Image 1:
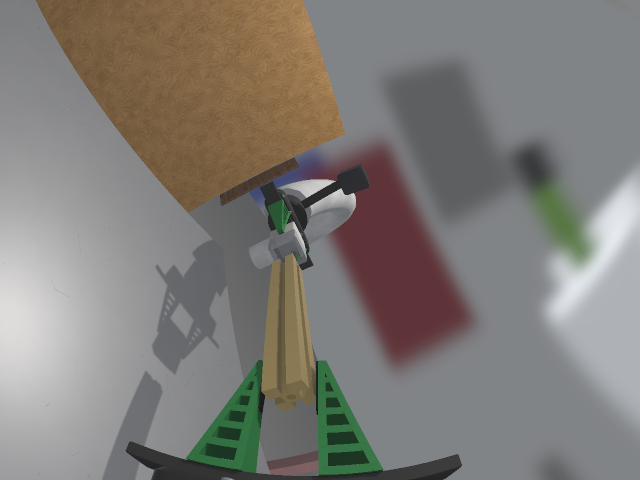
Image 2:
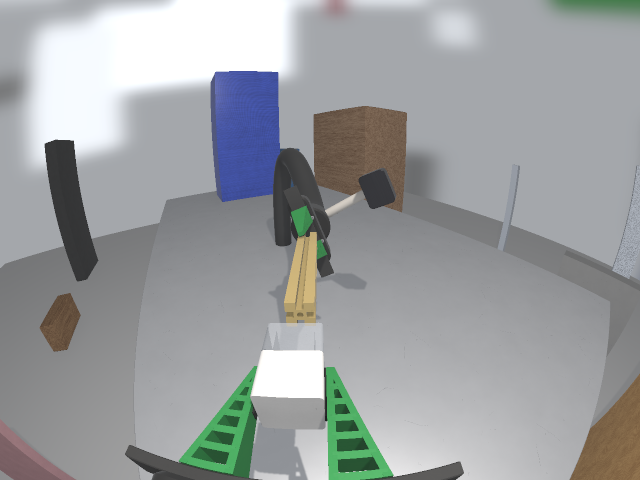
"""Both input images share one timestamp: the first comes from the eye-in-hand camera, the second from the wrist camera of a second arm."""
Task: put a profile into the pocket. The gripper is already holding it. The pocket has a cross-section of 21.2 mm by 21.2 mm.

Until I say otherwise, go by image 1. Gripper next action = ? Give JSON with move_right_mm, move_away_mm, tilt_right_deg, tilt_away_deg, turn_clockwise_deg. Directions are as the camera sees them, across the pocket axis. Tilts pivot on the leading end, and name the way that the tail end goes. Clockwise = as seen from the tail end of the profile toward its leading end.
{"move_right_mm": 0.5, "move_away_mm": -0.2, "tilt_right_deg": 0, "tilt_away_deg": 0, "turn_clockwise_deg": 0}
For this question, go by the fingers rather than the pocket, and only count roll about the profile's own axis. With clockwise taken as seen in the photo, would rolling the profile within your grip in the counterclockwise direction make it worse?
Yes
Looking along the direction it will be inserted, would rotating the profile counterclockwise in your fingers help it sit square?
No
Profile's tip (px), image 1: (287, 266)
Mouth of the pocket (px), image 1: (287, 254)
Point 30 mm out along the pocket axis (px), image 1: (287, 267)
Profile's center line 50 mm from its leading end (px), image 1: (287, 297)
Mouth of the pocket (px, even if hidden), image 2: (297, 342)
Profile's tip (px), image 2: (300, 315)
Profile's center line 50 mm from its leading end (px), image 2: (304, 278)
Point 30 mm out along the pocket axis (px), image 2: (300, 311)
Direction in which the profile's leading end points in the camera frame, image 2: [0.00, 0.36, -0.93]
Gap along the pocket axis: 27.3 mm
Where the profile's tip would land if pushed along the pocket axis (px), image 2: (297, 343)
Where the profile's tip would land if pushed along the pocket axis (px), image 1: (287, 254)
